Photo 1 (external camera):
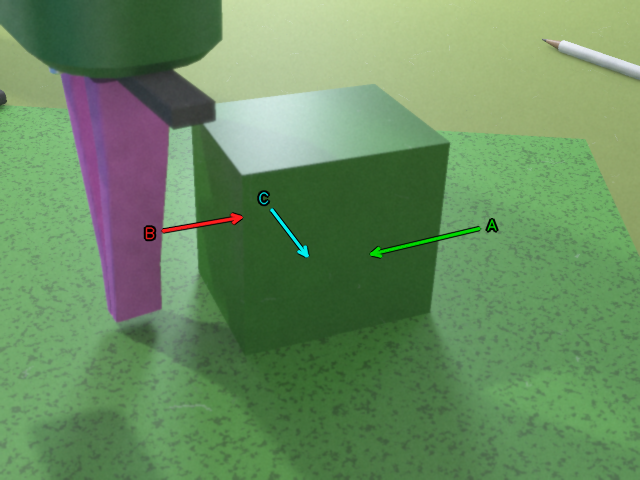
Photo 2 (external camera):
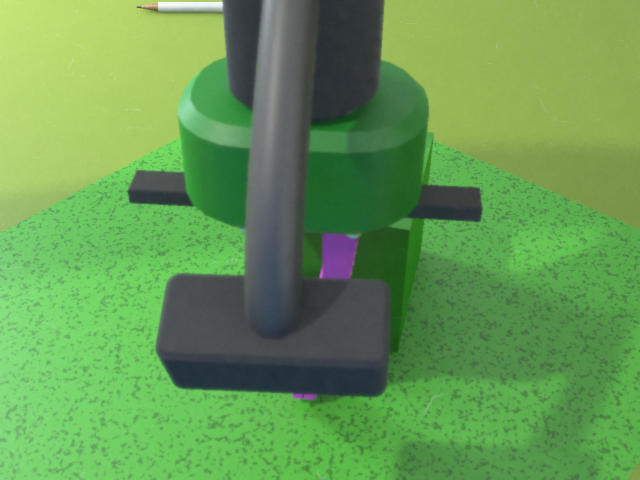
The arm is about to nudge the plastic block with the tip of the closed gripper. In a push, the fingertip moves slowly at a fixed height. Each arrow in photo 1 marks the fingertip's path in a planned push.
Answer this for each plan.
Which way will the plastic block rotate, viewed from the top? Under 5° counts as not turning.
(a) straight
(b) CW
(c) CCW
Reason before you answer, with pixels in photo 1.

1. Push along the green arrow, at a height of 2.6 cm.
Center of mass: (313, 212)
Path: (479, 228) to (372, 253)
Looking along the push, its line passes 2.2 cm left of the center of mass.
Pushing on the left turns it clockwise.
Answer: b
